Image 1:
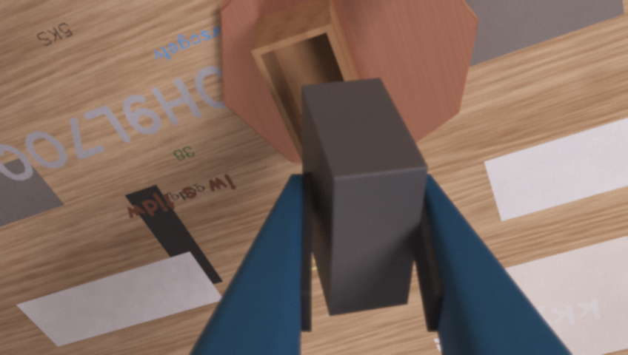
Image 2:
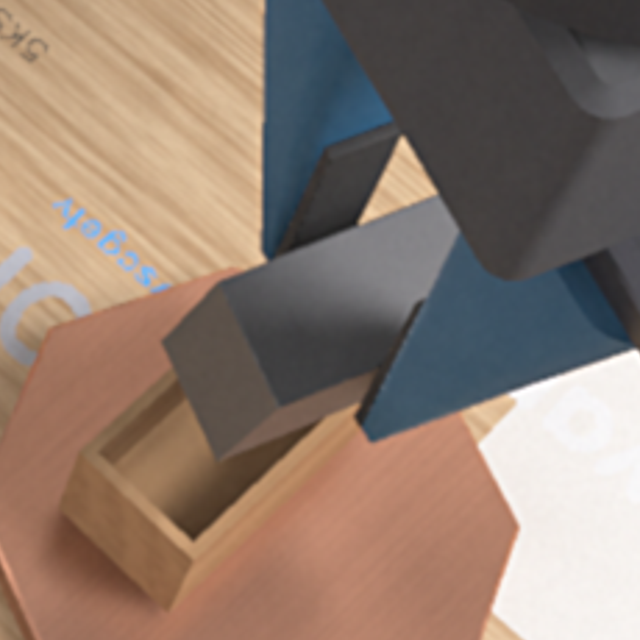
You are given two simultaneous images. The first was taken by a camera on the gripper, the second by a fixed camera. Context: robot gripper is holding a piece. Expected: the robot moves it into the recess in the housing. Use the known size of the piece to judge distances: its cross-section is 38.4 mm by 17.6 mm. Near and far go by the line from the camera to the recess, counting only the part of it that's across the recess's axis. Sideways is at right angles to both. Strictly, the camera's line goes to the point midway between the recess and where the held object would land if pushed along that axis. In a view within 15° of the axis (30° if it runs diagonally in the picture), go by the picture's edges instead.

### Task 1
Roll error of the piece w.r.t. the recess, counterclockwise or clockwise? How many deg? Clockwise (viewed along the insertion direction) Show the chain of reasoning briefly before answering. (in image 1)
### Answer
Across its leading end, its midline runs from [301, 155] to [374, 147]
Matched to the recess, that would run from [304, 165] to [373, 137]
So it's rolled about 20° clockwise
Answer: 20 deg clockwise
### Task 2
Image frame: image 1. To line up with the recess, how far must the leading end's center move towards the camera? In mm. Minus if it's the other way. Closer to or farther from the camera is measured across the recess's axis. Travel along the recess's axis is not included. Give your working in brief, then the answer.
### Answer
Image 1: leading end at [338, 151], recess at [318, 105]
Image 2: leading end at [314, 350], recess at [238, 410]
Let g be the gap along the axis, d the offset away from image 1's camera, and s the offset to the right in image 1
s ≈ 4.7 mm
In image 1 it looks 10.8 mm out along the axis: 0.51 g + 0.86 d - 0.02 s = 10.8
In image 2 it looks 11.8 mm out along the axis: 0.44 g - 0.72 d - 0.54 s = 11.8
Solving: g = 27.1 mm, d = -3.4 mm
Answer: -3.4
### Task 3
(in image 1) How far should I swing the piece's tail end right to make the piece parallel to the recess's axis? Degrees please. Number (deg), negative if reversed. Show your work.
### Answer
Leading end at [338, 151]
30 mm back along its center line: [371, 238]
If it were straight, that would be at [343, 236]
The difference has a component of 28.4 px right
At about 5.0 px/mm, that's 28.4 / 5.0 = 5.7 mm
Its tail end leans asin(5.7 / 30) = 11° that way, so its leading end points left
Answer: -11
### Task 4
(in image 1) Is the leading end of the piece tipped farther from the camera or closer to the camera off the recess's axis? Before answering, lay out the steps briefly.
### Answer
Leading end at [338, 151]
30 mm back along its center line: [371, 238]
If it were straight, that would be at [343, 236]
The difference has a component of 5.1 px farther from the camera
At about 3.71 px/mm, that's 5.1 / 3.71 = 1.4 mm
Its tail end leans asin(1.4 / 30) = 3° that way, so its leading end points closer to the camera
Answer: closer
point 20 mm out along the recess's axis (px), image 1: [318, 146]
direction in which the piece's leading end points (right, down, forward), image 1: [-0.19, -0.62, 0.76]
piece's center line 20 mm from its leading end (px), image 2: [355, 314]
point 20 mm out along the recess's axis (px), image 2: [265, 352]
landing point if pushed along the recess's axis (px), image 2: [274, 430]
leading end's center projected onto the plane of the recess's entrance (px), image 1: [335, 94]
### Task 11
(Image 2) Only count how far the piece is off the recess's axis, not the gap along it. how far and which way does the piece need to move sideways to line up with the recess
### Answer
5.7 mm left
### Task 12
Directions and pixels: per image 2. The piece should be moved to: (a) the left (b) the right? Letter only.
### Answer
a
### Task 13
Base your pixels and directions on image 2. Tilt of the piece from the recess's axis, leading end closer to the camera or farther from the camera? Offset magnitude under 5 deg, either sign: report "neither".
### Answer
farther
